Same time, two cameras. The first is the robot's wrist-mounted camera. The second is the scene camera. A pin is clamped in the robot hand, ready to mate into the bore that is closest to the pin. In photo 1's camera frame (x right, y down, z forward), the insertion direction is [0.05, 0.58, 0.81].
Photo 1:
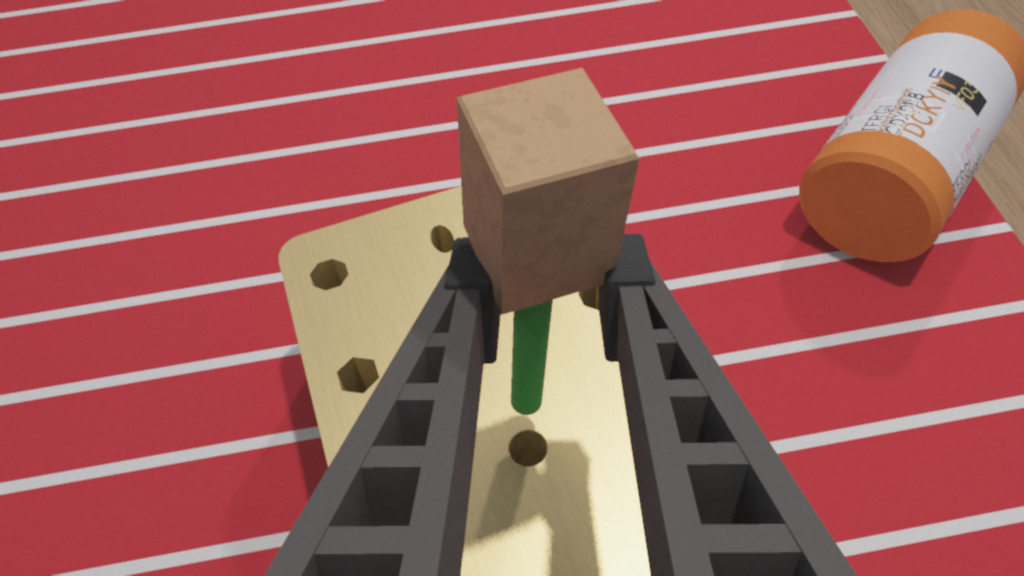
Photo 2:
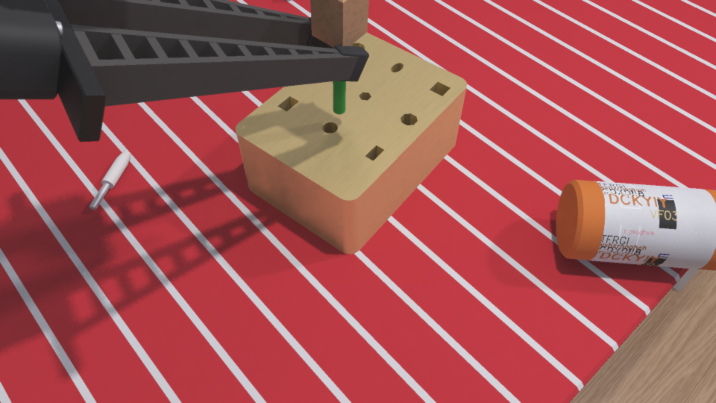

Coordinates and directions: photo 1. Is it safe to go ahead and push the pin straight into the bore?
No. Swing the pin's upper end 4° left, pivoting on its bottom. Move the pin 5.8 mm closer to the camera. Then slide it straight in.
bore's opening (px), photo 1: (527, 447)
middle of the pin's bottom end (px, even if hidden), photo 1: (526, 402)
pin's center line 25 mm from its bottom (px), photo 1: (530, 338)
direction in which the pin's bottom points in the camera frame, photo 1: [-0.02, 0.57, 0.82]
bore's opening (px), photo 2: (330, 127)
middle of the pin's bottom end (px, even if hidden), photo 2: (339, 110)
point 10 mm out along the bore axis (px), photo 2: (329, 113)
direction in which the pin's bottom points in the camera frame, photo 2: [-0.03, 0.56, 0.83]
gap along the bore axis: 8.9 mm
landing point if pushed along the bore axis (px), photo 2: (339, 123)
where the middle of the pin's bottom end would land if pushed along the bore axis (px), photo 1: (527, 422)
